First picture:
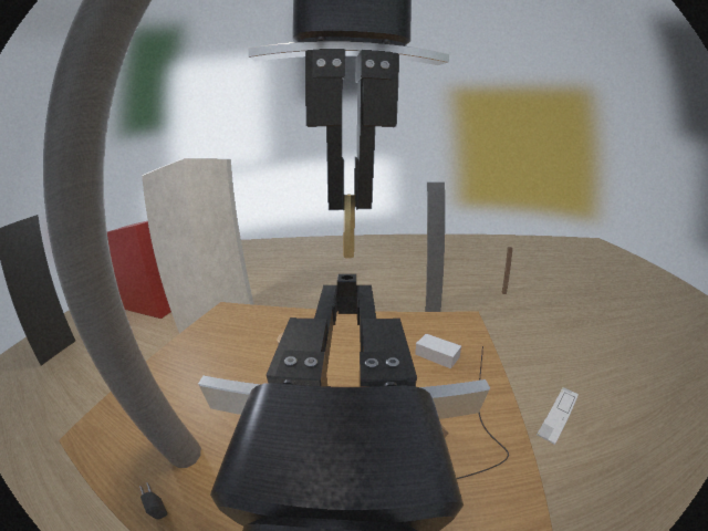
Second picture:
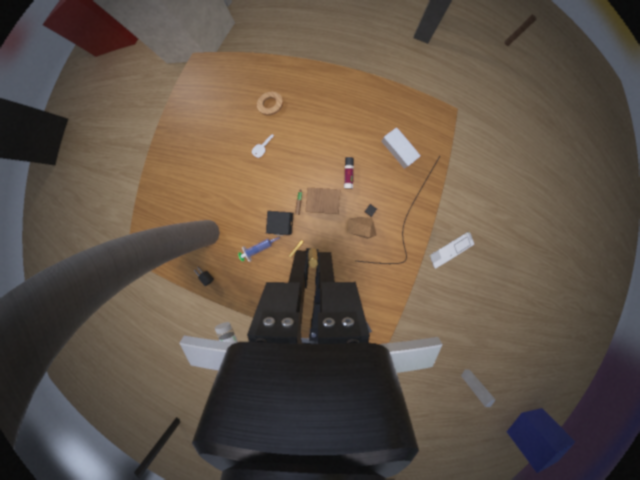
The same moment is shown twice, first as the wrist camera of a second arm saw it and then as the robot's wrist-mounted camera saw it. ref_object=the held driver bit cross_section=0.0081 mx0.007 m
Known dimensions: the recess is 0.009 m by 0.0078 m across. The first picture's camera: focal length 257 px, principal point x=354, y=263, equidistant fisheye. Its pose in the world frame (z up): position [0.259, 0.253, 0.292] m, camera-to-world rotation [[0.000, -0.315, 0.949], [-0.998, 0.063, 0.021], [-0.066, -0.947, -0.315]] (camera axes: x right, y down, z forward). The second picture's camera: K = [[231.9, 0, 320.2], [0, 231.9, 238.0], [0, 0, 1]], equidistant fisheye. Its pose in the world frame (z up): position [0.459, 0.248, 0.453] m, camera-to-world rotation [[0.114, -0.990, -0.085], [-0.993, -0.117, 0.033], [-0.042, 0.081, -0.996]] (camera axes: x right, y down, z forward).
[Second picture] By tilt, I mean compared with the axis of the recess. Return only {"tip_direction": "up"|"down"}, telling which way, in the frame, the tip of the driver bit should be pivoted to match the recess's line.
{"tip_direction": "down"}
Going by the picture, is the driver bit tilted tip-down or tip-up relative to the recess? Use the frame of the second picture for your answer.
tip-up
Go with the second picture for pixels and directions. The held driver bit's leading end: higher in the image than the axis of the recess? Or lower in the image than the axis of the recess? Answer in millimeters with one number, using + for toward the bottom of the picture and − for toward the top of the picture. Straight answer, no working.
-8.6
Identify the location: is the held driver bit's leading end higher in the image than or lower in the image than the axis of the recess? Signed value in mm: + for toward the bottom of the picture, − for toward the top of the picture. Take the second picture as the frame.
-8.6
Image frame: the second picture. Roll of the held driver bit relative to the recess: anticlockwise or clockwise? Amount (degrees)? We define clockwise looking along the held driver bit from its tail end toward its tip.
Unclear from this view: probably between 1° clockwise and 29° anticlockwise. I'd look again from closer, or from another side.
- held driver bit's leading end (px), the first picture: x=348, y=256
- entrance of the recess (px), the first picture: x=347, y=277
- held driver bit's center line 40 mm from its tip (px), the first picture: x=349, y=198
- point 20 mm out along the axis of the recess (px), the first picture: x=346, y=248
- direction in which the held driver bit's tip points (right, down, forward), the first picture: [-0.02, 0.93, 0.36]
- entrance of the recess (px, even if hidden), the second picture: x=311, y=258
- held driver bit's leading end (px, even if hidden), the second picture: x=312, y=251
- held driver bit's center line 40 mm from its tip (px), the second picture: x=313, y=262
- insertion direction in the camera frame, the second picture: [-0.02, -0.09, 1.00]
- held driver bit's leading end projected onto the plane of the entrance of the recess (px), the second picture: x=312, y=250
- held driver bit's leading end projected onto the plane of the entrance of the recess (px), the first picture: x=348, y=272
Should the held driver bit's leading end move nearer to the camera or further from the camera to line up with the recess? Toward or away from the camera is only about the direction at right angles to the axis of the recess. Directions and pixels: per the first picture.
nearer
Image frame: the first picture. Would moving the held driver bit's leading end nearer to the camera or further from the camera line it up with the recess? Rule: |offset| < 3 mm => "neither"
nearer
